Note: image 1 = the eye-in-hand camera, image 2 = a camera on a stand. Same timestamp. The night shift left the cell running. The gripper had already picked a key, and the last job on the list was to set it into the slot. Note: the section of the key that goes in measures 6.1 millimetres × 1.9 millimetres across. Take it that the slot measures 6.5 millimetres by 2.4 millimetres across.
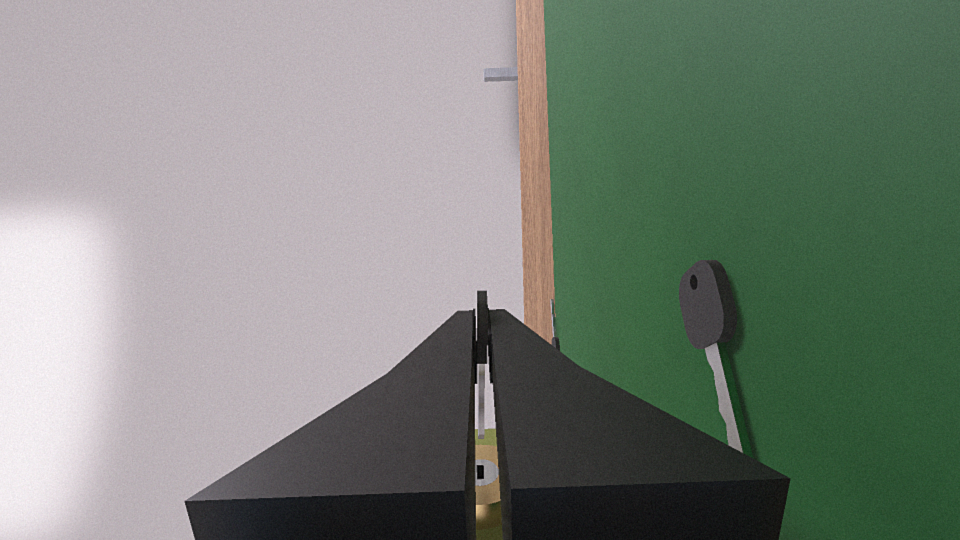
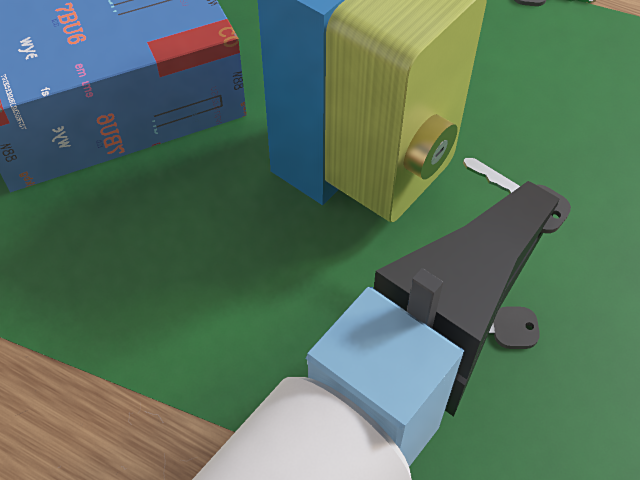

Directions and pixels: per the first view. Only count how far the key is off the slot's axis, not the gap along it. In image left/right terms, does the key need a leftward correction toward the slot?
Yes

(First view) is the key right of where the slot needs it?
yes

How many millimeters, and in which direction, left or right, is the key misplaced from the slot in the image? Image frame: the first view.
1 mm, right

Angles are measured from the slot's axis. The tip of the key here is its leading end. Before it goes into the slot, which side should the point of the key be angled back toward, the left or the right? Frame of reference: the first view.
It should be angled back toward the right.

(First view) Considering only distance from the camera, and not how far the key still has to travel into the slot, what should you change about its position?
Move it closer to the camera

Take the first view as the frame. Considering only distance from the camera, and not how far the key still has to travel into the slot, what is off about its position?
It is too far from the camera

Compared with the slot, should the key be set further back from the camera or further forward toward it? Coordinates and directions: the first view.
Further forward
